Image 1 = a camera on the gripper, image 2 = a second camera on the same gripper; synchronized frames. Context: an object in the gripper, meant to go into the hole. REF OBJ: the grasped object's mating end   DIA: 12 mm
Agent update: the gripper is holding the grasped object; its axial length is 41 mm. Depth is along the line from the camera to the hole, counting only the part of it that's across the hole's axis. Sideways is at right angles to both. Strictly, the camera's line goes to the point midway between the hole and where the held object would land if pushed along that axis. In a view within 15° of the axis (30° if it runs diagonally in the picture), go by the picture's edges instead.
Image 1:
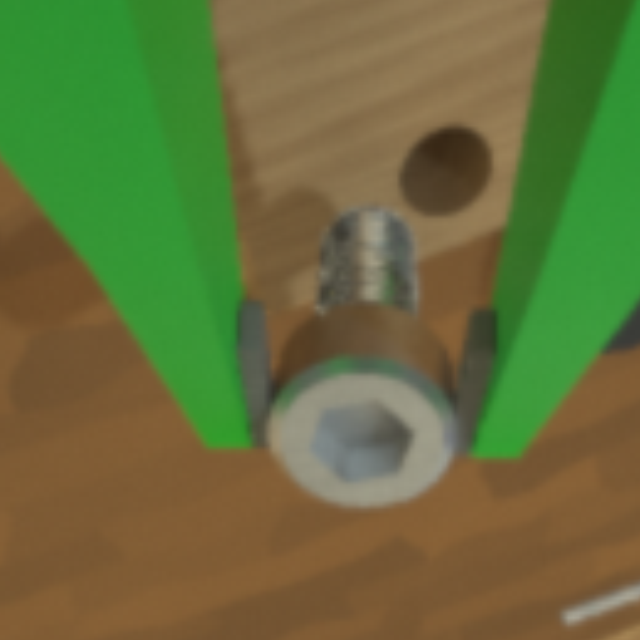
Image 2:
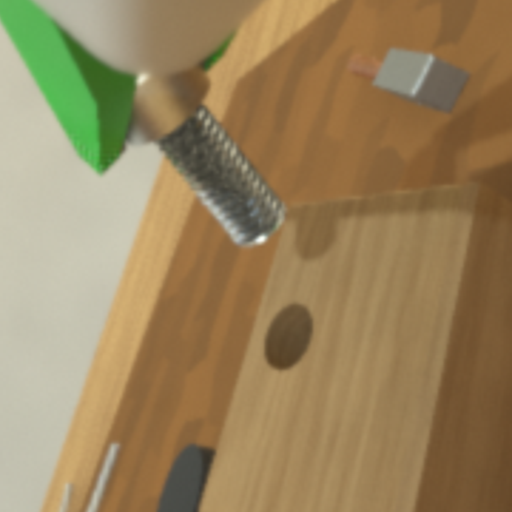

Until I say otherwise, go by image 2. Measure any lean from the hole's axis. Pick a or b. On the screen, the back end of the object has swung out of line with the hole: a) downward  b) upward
b
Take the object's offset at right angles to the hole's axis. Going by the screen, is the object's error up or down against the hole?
The error is up on the screen.
